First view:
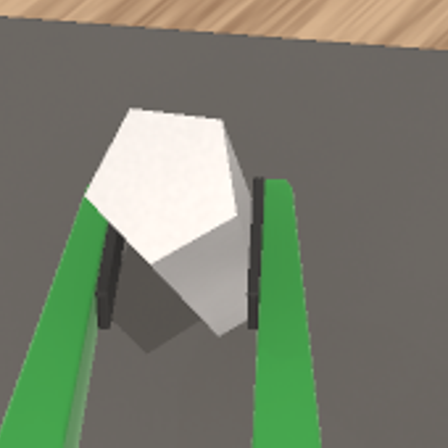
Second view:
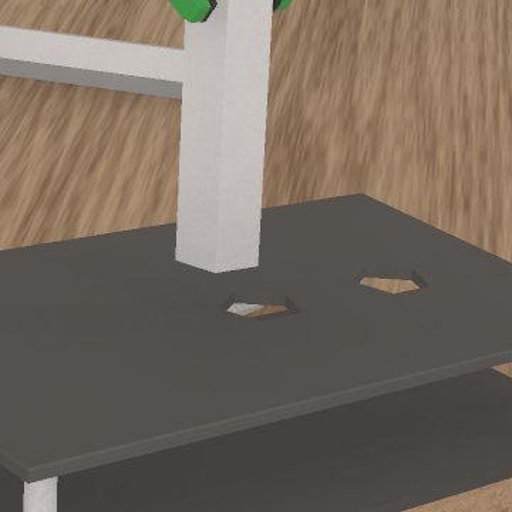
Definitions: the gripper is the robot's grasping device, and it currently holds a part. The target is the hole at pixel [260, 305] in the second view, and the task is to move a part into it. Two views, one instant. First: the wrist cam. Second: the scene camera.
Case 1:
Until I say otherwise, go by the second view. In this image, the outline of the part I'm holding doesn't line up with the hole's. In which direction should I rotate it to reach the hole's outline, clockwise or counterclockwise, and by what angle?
Counterclockwise, 2°.
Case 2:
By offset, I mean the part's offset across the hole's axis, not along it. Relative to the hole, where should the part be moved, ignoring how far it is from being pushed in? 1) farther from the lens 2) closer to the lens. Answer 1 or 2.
1
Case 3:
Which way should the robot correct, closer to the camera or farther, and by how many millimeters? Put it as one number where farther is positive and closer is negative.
+8.4 mm
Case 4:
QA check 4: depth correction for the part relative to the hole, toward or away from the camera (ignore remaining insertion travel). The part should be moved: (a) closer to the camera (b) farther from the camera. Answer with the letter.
b
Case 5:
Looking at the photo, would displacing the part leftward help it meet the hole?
No
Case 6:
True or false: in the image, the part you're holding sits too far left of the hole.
True
